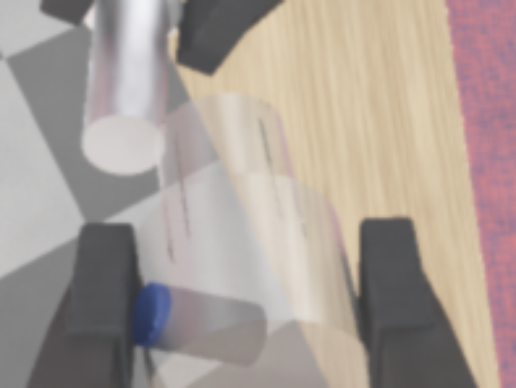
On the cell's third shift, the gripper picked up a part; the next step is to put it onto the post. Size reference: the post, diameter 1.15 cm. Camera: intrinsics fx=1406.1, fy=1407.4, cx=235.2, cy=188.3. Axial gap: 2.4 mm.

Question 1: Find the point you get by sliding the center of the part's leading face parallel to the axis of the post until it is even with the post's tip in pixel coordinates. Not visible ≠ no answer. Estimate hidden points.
(219,125)

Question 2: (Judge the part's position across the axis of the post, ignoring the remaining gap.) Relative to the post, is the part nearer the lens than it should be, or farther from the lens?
Nearer

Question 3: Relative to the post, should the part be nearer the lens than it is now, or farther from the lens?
Farther

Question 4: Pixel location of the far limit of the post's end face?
(123,174)

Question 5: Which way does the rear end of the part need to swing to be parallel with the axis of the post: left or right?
Left

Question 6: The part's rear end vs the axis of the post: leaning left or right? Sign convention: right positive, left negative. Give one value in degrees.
7

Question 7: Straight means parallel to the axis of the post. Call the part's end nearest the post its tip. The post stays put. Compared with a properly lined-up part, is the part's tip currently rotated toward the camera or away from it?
The tip is rotated 3° toward the camera.

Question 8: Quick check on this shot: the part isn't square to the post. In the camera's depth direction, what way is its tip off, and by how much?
Toward the camera, 3°

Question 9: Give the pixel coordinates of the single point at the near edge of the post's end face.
(123,114)

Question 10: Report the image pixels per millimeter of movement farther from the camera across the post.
5.2

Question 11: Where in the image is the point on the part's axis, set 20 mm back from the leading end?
(238,252)

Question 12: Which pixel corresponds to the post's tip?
(123,145)
